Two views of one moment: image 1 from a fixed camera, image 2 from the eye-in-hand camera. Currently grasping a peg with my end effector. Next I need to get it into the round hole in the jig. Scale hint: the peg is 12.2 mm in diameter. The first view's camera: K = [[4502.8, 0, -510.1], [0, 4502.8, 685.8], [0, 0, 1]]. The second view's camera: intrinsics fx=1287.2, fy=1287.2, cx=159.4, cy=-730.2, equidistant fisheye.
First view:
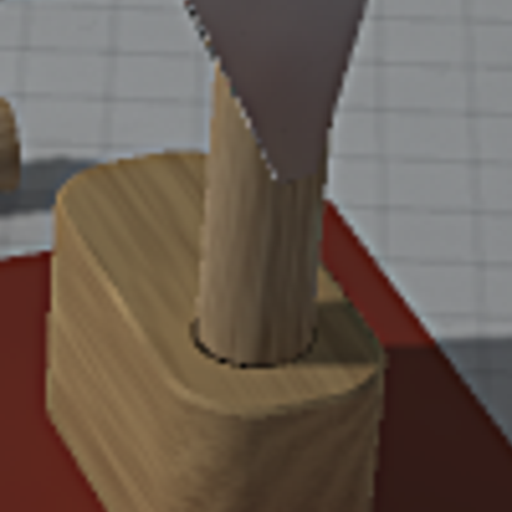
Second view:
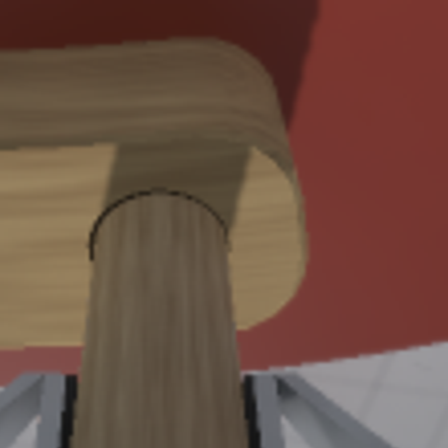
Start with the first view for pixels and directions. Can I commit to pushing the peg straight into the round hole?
Yes. It's lined up and straight, so slide it straight in.
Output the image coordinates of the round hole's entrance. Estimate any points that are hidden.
(253, 333)
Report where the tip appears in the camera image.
(254, 332)
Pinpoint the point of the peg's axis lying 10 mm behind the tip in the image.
(260, 253)
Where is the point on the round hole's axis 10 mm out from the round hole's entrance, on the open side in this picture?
(259, 254)
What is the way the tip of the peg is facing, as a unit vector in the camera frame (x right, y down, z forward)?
[0.04, 0.78, 0.63]
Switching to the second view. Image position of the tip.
(160, 247)
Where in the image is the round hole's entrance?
(158, 247)
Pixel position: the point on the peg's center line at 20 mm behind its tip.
(160, 355)
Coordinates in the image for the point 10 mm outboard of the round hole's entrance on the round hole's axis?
(158, 297)
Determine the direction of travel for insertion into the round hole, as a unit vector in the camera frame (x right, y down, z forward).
[0.00, 0.26, 0.97]
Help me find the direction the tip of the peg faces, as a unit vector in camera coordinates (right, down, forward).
[0.00, 0.26, 0.97]
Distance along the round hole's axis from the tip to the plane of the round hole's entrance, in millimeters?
0.2 mm
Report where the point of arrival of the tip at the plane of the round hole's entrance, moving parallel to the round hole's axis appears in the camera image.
(160, 247)
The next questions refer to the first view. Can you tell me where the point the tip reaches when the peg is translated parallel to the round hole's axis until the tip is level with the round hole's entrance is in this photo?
(254, 334)
